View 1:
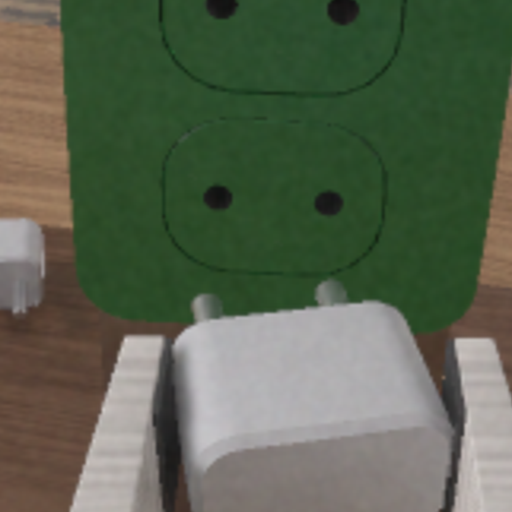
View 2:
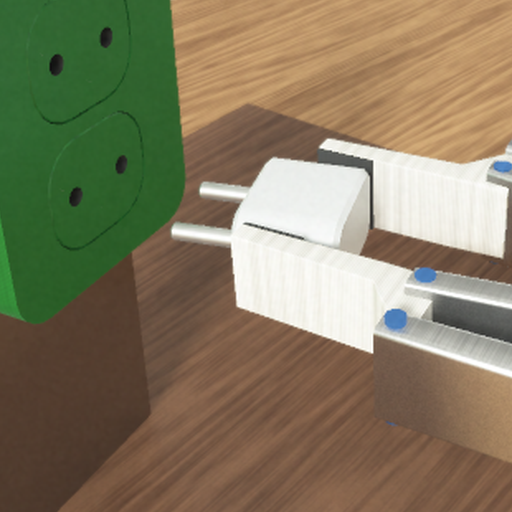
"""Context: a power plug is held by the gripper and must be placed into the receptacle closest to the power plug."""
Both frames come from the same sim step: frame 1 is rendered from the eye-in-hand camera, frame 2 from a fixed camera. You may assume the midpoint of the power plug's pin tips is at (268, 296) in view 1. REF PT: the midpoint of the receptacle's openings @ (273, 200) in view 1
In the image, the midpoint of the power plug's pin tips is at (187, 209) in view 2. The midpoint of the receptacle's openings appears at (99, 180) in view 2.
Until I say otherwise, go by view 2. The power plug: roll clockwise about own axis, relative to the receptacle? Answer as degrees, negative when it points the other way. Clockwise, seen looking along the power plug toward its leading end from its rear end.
-3
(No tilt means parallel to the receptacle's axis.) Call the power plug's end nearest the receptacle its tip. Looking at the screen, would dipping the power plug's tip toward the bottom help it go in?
No
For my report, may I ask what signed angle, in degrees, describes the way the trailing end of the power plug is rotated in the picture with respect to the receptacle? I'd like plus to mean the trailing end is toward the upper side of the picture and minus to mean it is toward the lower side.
+7°
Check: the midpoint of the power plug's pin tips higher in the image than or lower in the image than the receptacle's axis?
Lower
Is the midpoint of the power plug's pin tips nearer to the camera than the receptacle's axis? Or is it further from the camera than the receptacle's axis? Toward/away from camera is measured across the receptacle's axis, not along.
Further
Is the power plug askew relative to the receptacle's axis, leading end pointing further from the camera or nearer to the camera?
Nearer
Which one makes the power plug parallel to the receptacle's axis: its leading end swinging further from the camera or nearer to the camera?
Further
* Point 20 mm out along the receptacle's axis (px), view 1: (269, 263)
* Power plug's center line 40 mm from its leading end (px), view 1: (322, 477)
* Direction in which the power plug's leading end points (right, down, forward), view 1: [-0.18, -0.59, 0.79]
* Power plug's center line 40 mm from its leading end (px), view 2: (343, 230)
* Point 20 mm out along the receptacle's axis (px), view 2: (164, 197)
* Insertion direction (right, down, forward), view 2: [-0.90, -0.23, 0.37]
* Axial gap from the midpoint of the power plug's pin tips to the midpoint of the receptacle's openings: 27 mm
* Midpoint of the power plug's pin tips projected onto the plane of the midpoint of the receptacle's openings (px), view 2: (100, 186)
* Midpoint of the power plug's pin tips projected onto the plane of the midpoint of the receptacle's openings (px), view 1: (273, 209)
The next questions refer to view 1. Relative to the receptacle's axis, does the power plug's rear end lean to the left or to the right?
Right
